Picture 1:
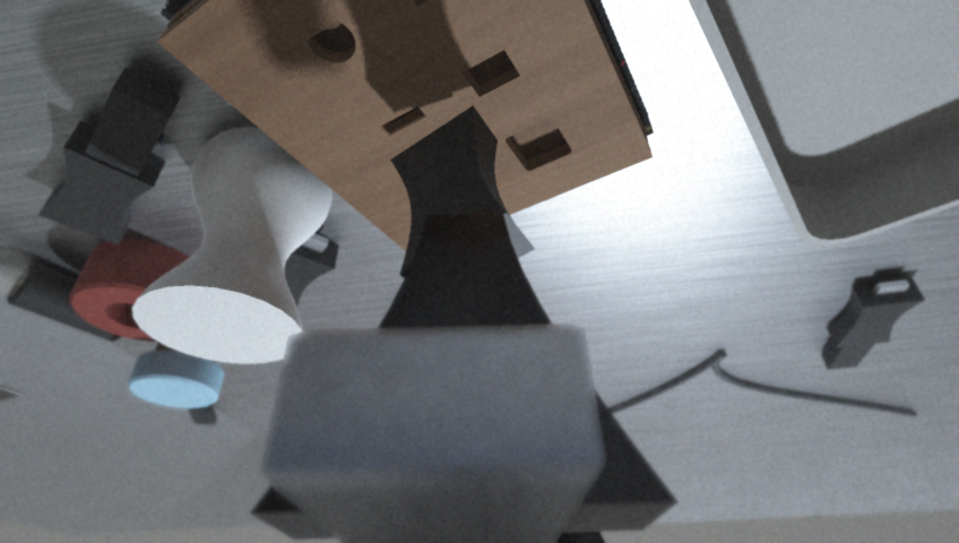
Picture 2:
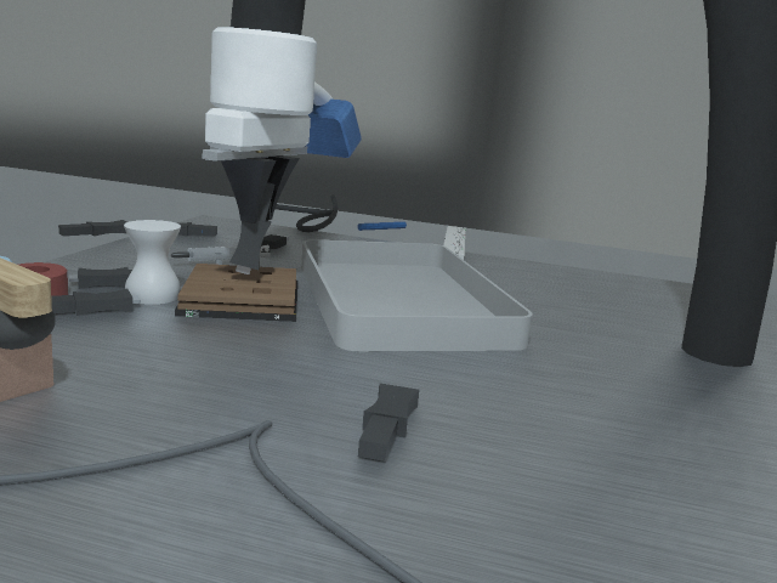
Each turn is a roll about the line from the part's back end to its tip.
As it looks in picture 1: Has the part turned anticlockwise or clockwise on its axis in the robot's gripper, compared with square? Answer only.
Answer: anticlockwise
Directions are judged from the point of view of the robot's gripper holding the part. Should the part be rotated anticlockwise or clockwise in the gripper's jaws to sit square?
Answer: clockwise
